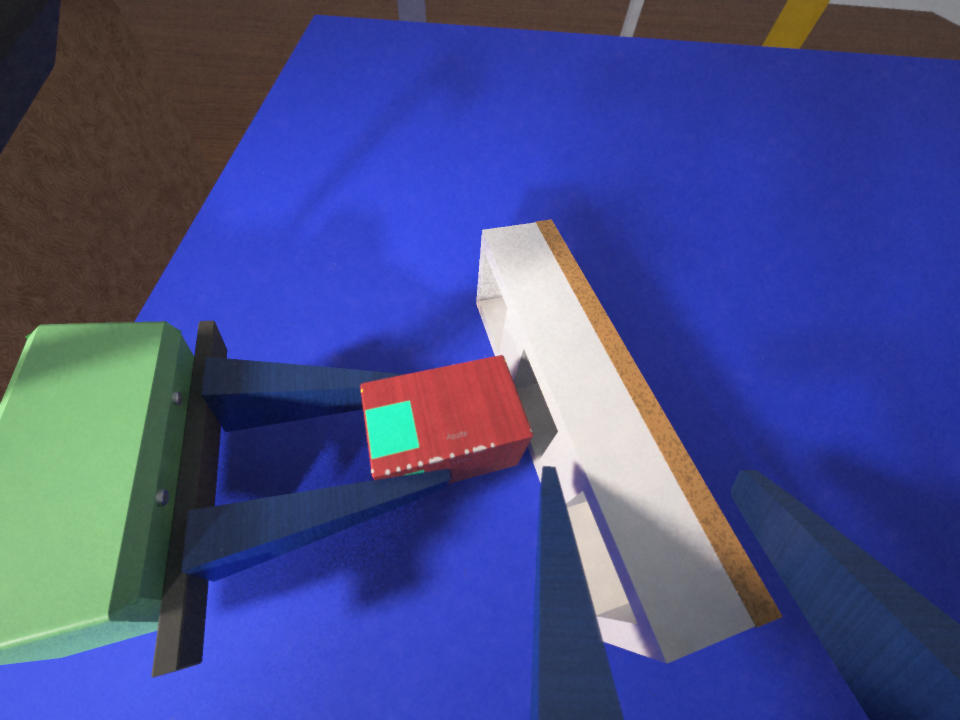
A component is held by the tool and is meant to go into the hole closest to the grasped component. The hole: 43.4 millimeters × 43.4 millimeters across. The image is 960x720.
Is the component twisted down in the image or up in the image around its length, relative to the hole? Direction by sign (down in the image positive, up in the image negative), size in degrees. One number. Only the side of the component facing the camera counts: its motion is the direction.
0

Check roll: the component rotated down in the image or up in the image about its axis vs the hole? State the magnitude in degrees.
0°

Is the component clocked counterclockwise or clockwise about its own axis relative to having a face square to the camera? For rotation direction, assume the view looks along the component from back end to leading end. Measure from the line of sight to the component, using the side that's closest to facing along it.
Counterclockwise
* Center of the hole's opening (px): x=531, y=407
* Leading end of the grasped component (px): x=511, y=411
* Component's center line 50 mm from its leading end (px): x=409, y=436
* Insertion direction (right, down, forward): [0.96, -0.20, 0.20]
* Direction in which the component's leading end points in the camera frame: [0.96, -0.20, 0.20]
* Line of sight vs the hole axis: 73°
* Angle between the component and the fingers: 13°
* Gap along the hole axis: 10.3 mm
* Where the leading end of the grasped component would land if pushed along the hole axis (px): x=531, y=406
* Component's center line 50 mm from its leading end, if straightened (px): x=409, y=436
